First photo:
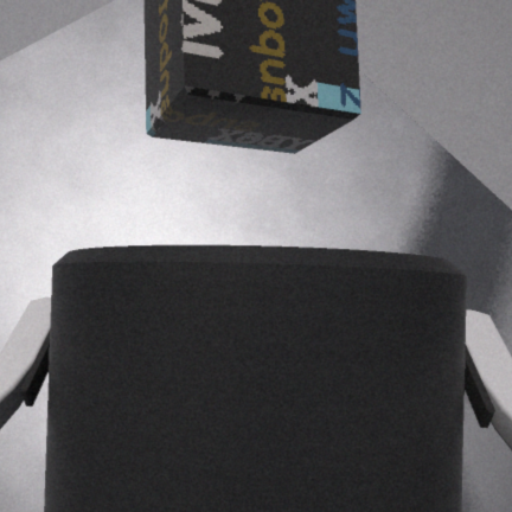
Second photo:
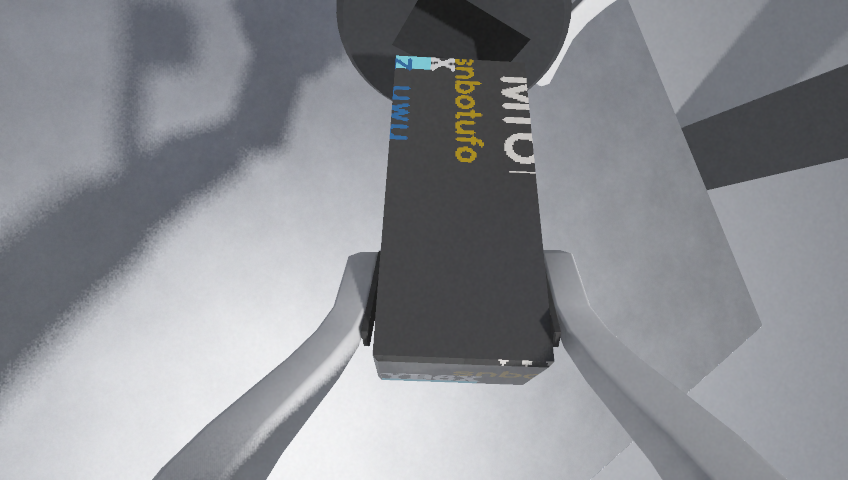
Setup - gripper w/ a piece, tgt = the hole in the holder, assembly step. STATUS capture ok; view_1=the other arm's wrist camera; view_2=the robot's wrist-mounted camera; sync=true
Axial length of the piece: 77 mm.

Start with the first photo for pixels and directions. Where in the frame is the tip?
(249, 128)

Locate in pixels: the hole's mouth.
(234, 261)

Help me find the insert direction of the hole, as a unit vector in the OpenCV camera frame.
[-0.03, 1.00, -0.01]

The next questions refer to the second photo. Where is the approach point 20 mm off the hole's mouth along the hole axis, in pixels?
(459, 85)

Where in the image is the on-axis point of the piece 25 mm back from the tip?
(456, 161)

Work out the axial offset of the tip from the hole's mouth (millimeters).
24.1 mm

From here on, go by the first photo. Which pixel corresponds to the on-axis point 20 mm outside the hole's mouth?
(237, 153)

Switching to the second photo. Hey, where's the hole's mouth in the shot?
(460, 42)

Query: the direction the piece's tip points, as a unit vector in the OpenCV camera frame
[0.03, -0.89, 0.45]

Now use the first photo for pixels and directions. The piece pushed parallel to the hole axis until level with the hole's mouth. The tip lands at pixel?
(246, 260)

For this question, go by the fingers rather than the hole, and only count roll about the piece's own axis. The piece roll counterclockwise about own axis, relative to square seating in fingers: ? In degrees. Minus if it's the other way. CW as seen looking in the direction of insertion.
-6.6

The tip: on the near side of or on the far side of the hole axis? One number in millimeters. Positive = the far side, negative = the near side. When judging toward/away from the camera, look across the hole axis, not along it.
-1.8

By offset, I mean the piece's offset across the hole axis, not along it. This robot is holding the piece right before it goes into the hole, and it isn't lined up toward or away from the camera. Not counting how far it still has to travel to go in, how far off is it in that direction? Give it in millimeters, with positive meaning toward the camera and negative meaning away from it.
+1.8 mm

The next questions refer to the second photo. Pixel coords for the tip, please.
(456, 88)

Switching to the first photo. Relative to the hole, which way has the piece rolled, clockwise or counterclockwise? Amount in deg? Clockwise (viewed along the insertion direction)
counterclockwise, 26.9°

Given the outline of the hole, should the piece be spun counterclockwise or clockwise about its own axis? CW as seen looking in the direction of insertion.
clockwise

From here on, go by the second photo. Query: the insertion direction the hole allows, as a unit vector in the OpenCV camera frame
[0.05, -0.85, 0.52]

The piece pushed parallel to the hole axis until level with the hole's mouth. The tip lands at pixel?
(457, 34)

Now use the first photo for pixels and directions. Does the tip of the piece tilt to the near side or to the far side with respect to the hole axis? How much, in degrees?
near side, 3.4°
